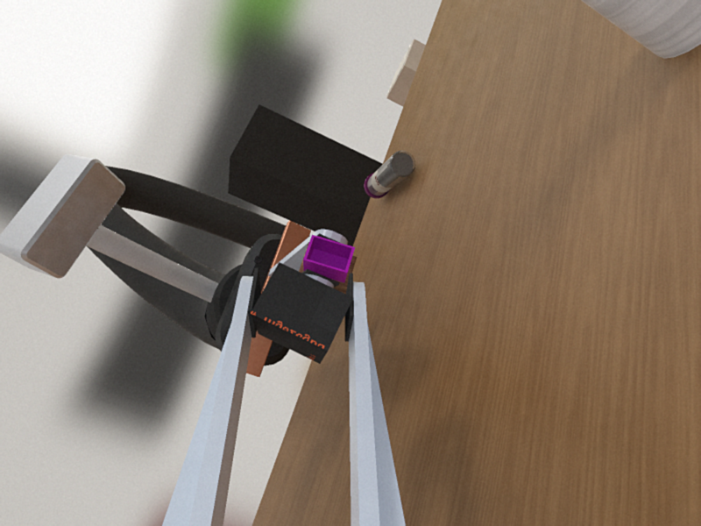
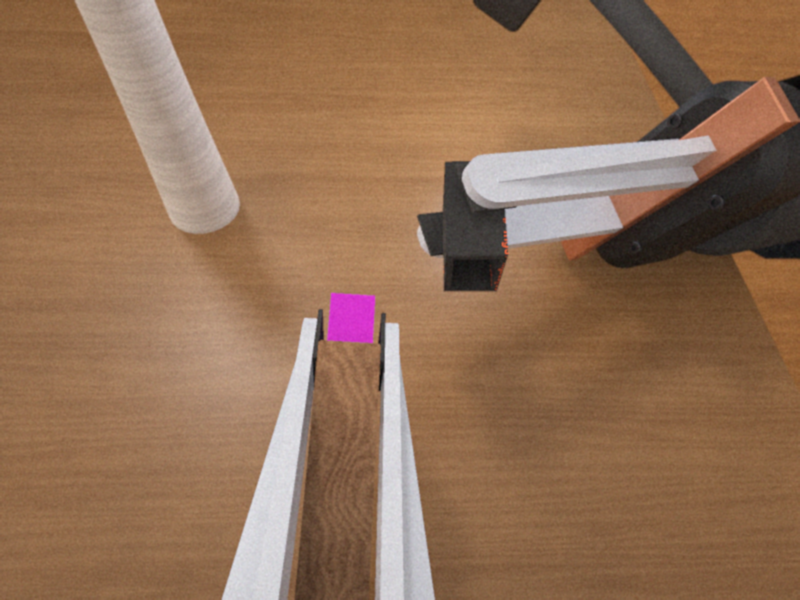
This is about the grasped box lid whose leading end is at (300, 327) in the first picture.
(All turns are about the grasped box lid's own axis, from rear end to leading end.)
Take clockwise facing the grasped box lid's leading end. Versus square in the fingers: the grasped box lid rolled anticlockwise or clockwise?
Anticlockwise

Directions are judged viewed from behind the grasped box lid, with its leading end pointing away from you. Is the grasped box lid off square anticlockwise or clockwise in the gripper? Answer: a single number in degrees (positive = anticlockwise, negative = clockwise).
-23
